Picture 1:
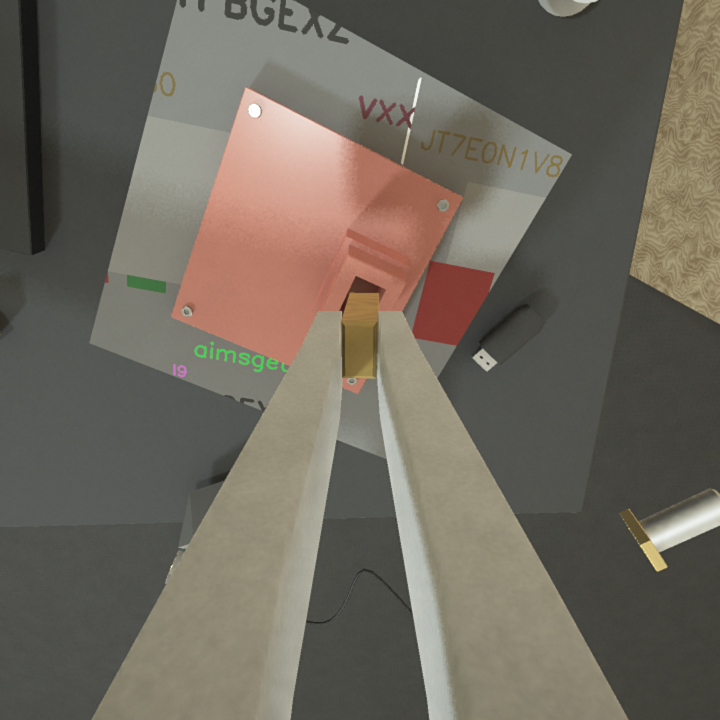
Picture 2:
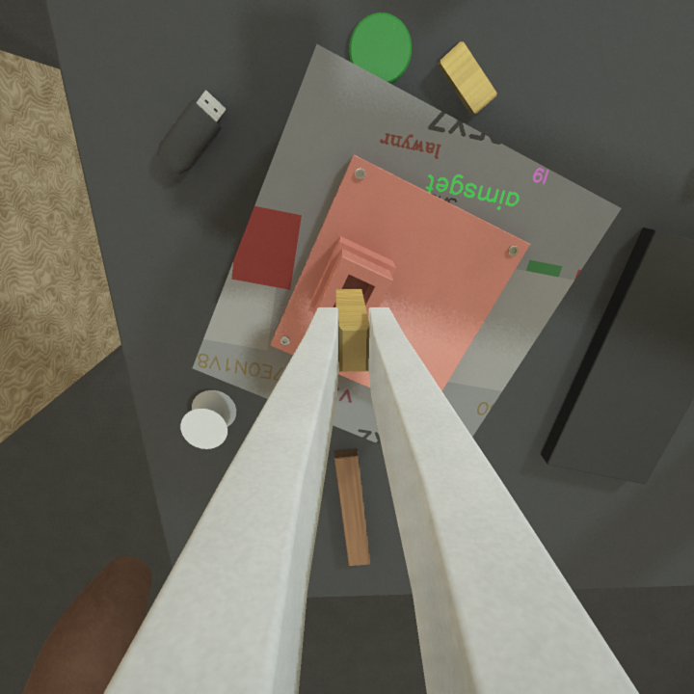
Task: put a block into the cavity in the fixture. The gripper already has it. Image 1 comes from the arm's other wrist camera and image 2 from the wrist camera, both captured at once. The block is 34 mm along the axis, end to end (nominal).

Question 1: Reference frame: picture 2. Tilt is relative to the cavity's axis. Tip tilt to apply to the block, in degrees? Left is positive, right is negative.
-2°

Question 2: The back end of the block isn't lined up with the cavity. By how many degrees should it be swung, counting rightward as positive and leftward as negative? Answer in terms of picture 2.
-2°

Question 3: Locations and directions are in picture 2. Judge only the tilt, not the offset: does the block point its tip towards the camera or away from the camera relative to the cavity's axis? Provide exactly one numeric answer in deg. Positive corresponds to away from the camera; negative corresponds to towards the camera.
-5

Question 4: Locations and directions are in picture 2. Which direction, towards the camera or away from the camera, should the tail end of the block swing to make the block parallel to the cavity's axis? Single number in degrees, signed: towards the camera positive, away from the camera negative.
5

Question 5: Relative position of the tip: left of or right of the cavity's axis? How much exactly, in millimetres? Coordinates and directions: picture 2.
Left, 1.4 mm

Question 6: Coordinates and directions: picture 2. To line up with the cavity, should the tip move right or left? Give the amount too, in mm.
Right, 1.4 mm

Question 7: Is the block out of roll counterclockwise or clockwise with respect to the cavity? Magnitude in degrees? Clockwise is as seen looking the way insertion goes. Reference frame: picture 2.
Counterclockwise, 25°

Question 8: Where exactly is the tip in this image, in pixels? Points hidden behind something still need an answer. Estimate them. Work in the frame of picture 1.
[364, 315]

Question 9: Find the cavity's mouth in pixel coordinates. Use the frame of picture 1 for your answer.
[359, 305]

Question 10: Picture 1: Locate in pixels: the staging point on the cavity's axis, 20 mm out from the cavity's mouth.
[359, 327]

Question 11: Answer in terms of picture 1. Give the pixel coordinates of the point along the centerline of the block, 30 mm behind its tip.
[359, 346]

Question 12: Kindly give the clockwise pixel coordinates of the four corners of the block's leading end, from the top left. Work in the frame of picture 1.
[353, 295], [375, 295], [375, 336], [353, 335]

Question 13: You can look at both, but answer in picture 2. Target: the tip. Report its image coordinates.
[348, 308]

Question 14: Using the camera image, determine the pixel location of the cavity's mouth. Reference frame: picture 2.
[352, 300]

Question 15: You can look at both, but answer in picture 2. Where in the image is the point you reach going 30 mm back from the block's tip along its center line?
[353, 345]

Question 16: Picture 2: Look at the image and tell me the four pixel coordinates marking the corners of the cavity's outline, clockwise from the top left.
[348, 274], [375, 286], [355, 325], [329, 314]

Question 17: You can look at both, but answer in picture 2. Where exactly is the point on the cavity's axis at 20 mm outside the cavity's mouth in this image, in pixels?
[353, 316]

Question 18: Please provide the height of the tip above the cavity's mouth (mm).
10.1 mm

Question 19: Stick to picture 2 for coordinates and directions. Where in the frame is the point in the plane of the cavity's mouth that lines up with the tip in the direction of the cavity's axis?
[348, 300]

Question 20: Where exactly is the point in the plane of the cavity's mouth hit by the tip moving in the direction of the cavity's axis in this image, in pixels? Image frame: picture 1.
[364, 305]

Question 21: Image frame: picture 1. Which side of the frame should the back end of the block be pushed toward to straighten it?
Right

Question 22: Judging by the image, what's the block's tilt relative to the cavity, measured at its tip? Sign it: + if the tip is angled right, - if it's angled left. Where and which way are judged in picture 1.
3°
